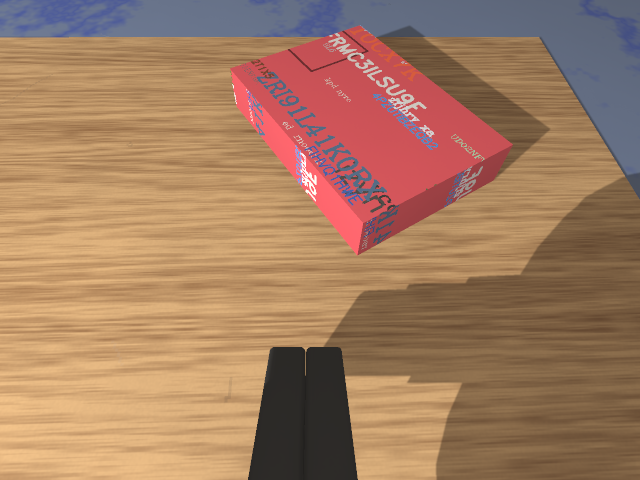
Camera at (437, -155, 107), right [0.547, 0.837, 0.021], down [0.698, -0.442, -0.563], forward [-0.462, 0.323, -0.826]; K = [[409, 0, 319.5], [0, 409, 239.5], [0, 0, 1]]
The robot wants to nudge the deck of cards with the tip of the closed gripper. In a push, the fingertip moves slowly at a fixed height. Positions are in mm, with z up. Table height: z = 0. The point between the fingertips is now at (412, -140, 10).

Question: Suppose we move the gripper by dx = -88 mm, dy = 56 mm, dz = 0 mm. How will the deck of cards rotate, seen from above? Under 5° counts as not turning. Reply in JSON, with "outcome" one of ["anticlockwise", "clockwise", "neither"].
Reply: {"outcome": "clockwise"}
